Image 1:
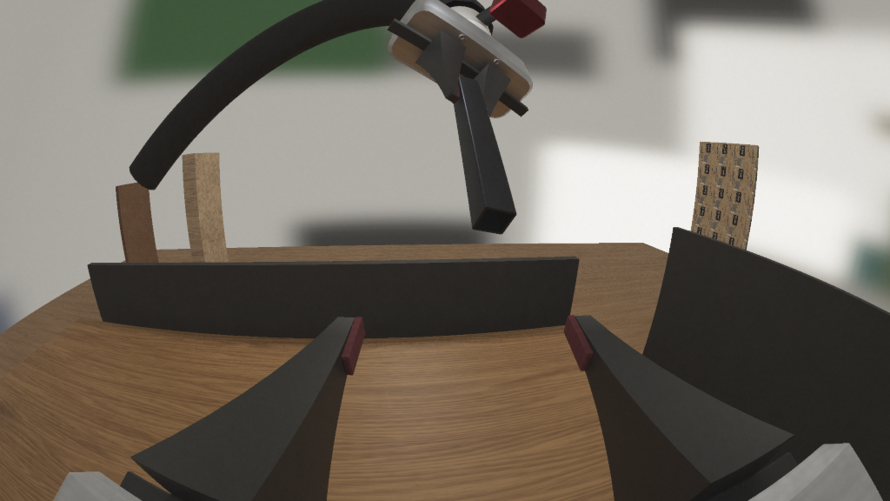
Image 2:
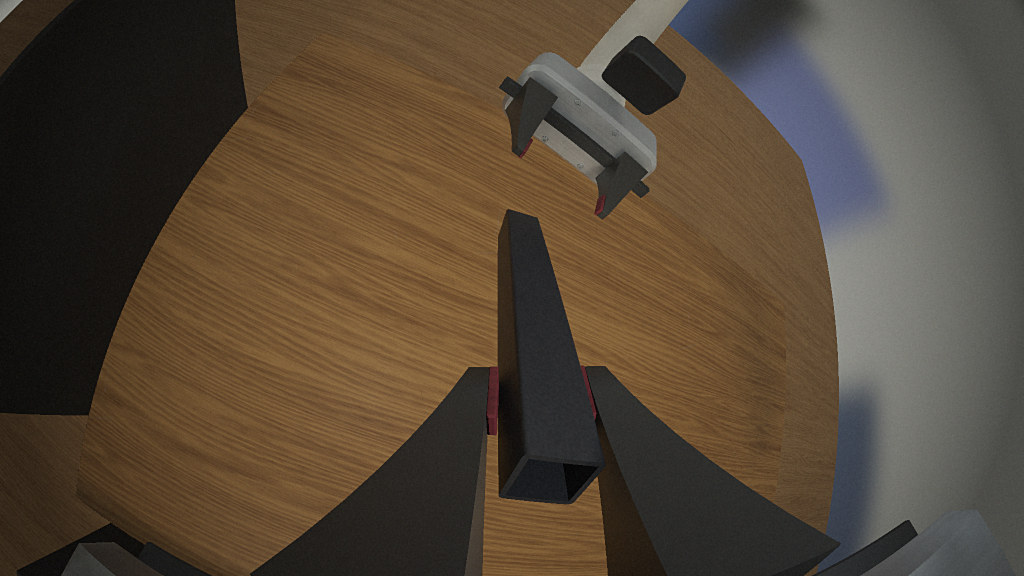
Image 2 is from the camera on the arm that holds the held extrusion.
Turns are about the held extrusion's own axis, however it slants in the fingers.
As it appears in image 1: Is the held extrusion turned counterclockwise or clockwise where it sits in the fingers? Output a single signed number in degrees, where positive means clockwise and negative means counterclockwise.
-17.8
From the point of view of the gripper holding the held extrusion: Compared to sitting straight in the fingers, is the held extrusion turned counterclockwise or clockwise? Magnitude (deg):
17.8 deg clockwise
